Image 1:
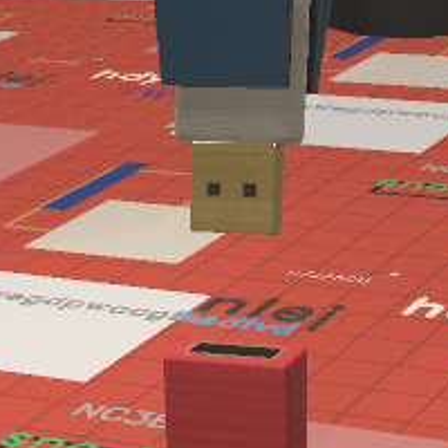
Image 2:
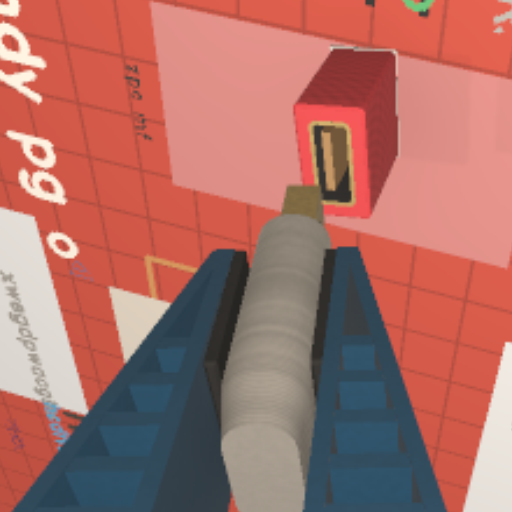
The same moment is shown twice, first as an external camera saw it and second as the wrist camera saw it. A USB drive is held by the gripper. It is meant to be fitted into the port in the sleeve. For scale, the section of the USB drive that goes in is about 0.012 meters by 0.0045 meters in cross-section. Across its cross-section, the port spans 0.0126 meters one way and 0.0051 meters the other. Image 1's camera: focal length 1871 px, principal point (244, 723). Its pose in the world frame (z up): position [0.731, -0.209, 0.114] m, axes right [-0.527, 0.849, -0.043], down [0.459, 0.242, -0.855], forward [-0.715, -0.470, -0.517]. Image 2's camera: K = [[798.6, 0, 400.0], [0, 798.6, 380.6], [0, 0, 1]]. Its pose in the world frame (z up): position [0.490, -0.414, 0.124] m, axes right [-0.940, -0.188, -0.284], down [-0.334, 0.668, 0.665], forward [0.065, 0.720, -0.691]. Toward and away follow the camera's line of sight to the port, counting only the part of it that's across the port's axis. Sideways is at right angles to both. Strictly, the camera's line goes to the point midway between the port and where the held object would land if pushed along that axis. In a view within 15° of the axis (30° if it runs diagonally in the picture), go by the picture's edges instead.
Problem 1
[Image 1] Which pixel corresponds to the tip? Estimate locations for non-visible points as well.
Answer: (235, 233)
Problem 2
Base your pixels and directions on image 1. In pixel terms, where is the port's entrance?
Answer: (235, 350)
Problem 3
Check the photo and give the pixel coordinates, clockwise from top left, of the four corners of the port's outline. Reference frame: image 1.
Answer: (187, 351), (200, 342), (283, 349), (271, 358)
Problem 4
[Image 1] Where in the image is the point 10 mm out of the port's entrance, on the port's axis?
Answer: (234, 280)
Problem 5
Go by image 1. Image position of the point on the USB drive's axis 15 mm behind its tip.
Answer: (239, 119)
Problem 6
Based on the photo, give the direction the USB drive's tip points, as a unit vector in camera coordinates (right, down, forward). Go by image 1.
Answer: [-0.04, 0.96, 0.27]
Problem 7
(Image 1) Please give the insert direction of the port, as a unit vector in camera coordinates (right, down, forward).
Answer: [0.02, 0.89, 0.45]
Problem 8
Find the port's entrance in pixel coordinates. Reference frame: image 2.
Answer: (332, 165)
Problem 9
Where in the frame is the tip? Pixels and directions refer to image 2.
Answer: (308, 223)
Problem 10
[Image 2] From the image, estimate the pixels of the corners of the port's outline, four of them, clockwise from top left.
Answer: (312, 124), (346, 126), (351, 203), (320, 200)
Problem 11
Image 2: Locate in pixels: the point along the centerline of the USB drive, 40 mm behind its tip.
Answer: (272, 437)
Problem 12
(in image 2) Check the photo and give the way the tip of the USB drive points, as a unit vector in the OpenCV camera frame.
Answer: [0.00, -0.68, 0.74]
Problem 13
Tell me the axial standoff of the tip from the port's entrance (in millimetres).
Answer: 16.3 mm
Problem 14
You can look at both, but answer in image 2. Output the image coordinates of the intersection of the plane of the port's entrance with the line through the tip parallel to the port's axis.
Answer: (339, 165)
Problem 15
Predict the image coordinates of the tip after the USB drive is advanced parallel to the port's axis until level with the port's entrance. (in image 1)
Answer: (237, 348)
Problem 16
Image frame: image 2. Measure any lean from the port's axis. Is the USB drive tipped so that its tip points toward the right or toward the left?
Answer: Its tip points toward the left.
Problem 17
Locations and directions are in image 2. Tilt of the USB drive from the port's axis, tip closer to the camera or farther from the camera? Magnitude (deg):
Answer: Farther, 7°
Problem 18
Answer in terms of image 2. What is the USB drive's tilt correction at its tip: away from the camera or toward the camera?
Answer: The tip needs 7° toward the camera.
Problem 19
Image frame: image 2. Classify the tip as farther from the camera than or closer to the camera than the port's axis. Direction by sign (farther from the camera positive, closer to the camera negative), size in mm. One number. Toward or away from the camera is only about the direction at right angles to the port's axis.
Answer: -0.5
